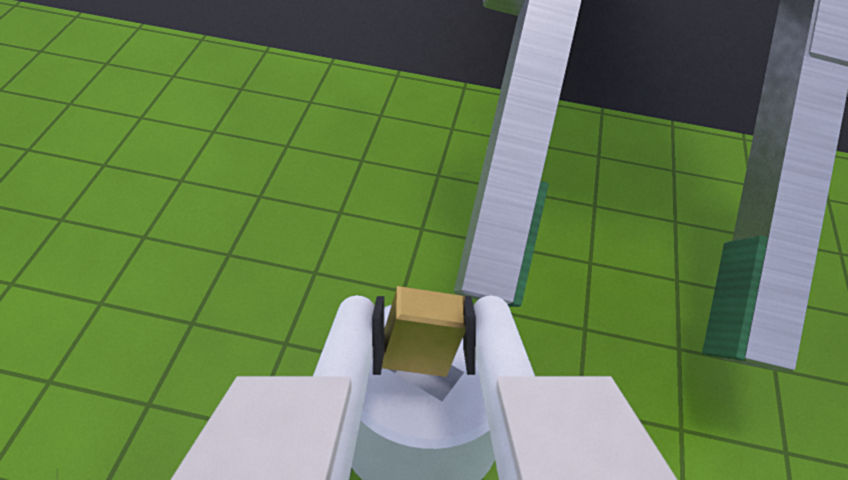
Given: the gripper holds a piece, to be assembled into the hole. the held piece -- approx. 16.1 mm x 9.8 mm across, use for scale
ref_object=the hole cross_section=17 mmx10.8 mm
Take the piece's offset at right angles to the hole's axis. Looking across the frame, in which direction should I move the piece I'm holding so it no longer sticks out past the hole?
To the right.
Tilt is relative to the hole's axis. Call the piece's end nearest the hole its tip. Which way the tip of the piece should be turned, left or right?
It should be turned to the right.
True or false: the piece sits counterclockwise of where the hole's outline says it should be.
True.
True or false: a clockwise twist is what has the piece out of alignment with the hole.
False
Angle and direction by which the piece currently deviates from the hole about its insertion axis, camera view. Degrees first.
33° counterclockwise
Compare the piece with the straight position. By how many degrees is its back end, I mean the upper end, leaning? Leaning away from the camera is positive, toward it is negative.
+2°
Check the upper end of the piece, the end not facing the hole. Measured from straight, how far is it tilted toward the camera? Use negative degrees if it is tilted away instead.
-2°
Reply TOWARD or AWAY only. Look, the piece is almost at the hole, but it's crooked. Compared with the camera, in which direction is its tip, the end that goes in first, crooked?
TOWARD
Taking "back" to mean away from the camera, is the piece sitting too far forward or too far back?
too far forward
